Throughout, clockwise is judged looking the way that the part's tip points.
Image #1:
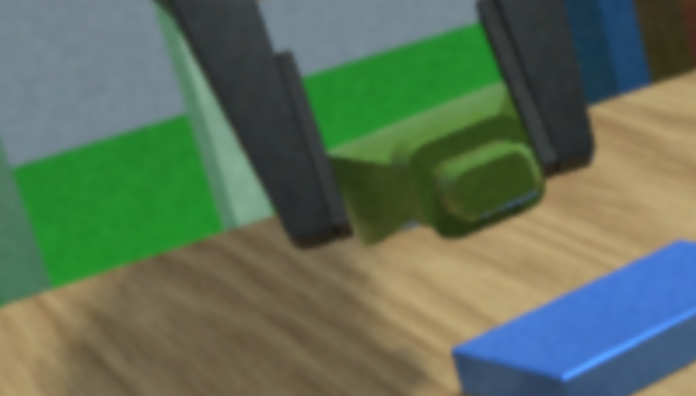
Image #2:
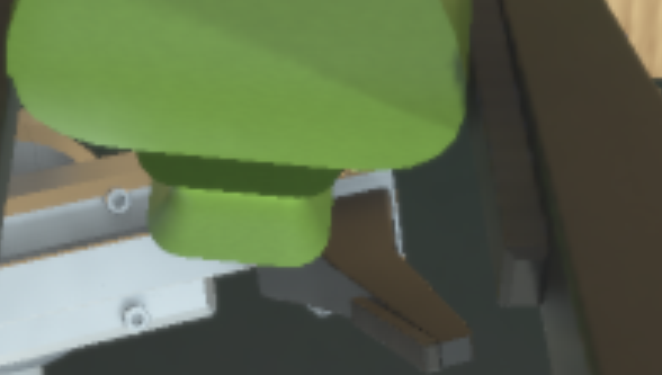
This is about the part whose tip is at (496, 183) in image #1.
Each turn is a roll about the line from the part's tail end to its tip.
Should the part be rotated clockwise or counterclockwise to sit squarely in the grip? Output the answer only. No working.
counterclockwise
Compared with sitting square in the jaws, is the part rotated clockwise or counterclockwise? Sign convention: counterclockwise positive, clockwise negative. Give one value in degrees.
-6
